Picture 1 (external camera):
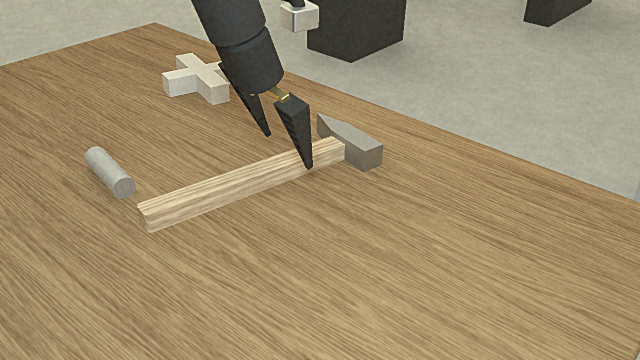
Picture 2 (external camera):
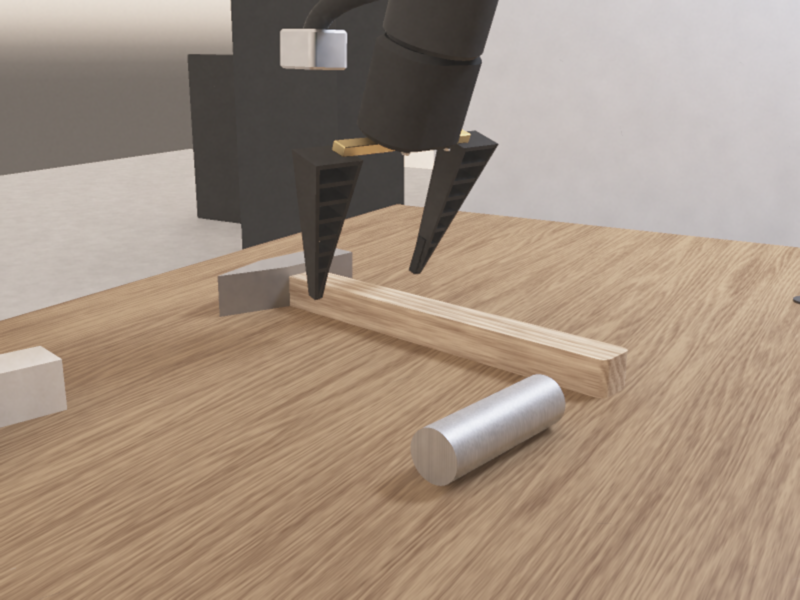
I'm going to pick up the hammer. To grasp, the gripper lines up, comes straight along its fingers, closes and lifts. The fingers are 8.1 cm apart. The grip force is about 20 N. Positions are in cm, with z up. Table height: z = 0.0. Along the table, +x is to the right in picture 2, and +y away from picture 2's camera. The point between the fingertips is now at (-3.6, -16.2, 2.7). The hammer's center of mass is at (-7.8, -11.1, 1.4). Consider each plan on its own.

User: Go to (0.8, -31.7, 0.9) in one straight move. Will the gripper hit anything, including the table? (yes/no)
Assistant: yes

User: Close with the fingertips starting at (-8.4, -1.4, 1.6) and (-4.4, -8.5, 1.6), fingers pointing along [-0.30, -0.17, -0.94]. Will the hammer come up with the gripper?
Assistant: No.

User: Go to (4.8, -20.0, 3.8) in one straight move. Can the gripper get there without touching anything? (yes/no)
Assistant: yes

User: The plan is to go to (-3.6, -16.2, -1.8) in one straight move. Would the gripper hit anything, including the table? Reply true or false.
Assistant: true
